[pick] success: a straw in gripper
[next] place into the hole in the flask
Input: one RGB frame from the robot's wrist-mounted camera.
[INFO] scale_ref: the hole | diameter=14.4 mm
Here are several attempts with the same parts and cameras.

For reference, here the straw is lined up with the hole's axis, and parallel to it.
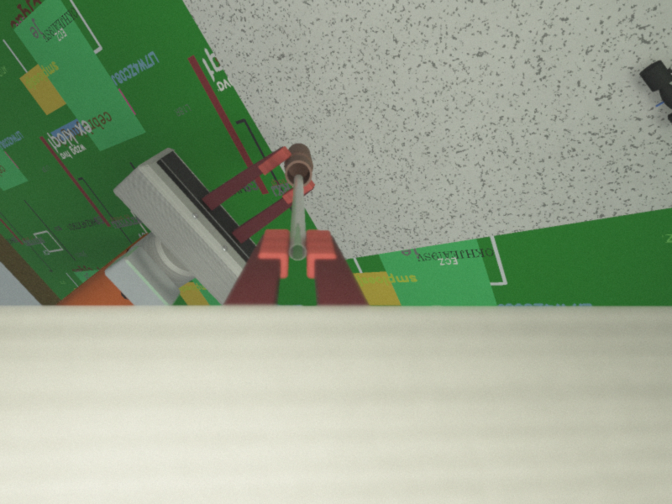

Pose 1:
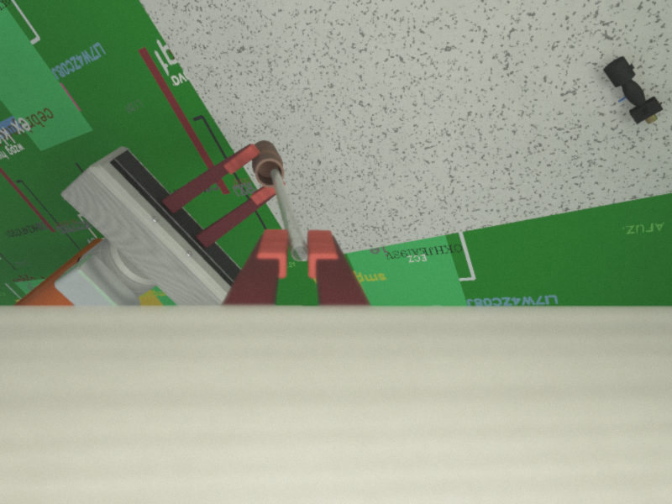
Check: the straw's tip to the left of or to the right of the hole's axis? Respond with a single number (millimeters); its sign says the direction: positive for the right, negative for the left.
2.9
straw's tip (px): (275, 173)
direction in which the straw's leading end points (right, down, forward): [-0.18, -0.34, 0.92]

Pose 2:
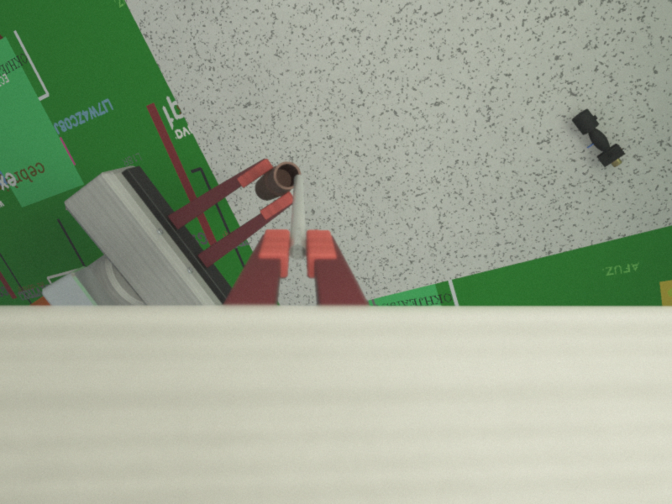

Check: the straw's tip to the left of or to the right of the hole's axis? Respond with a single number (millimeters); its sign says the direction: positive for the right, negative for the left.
4.2
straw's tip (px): (298, 178)
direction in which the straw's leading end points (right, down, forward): [-0.08, -0.31, 0.95]

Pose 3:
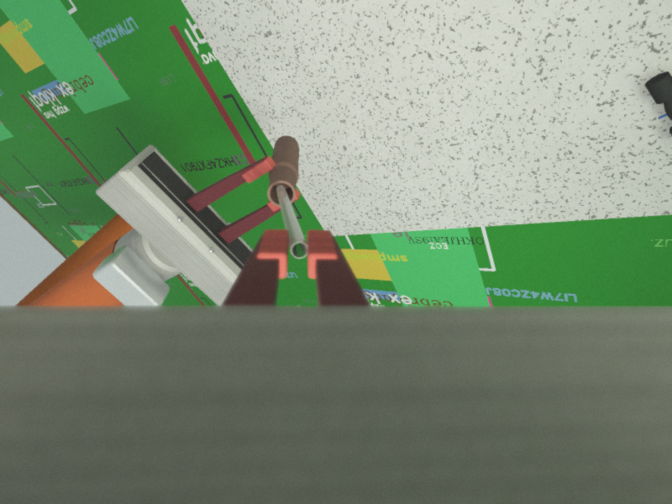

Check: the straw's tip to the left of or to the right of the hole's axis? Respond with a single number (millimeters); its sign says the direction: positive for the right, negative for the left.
-0.8
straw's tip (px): (280, 189)
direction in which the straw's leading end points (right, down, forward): [-0.16, -0.26, 0.95]

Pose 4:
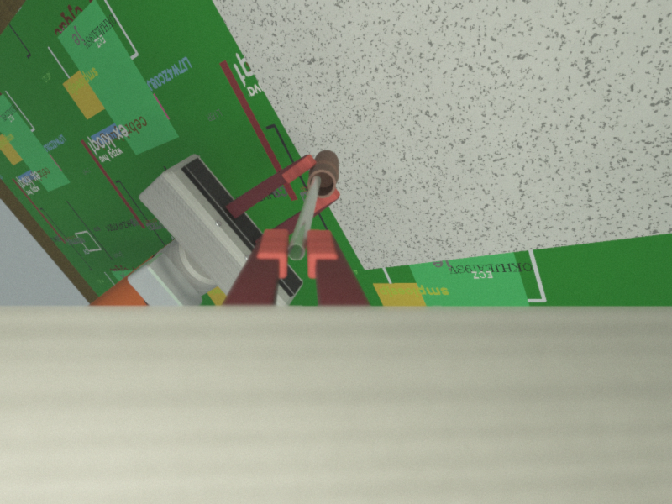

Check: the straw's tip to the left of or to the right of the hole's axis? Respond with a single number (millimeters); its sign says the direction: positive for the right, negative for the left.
-2.9
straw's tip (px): (316, 180)
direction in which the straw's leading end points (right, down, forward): [0.00, -0.31, 0.95]

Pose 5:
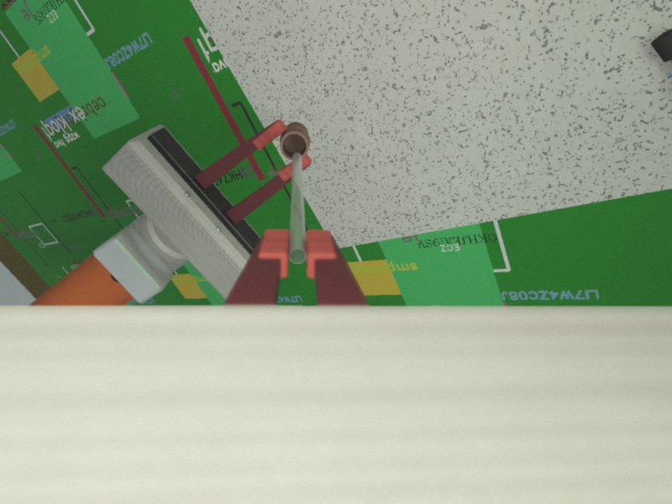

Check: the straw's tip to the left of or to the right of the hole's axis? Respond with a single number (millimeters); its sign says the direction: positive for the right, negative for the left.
1.5
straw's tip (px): (297, 157)
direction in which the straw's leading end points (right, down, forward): [-0.08, -0.41, 0.91]

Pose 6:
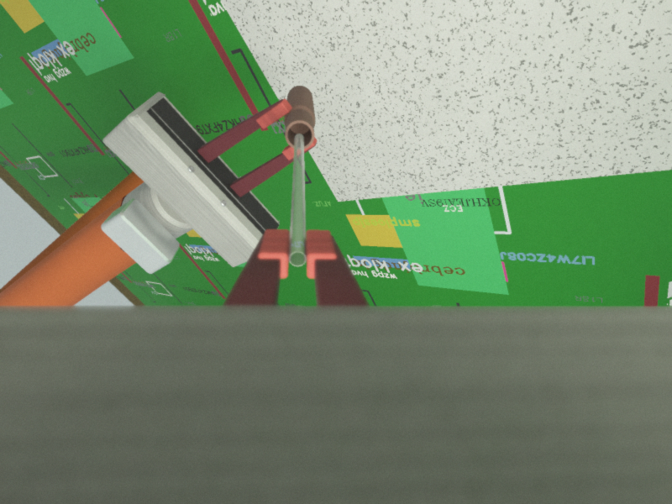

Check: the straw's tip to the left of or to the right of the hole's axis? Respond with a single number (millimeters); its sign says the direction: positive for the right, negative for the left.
-0.3
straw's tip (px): (299, 138)
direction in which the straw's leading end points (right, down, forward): [-0.07, -0.49, 0.87]

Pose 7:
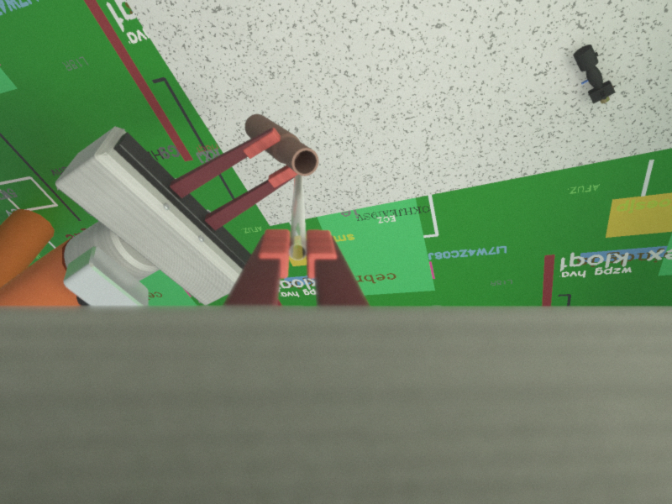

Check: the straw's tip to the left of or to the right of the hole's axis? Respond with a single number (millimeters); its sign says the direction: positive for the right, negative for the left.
-7.6
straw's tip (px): (298, 178)
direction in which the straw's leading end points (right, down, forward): [-0.08, -0.31, 0.95]
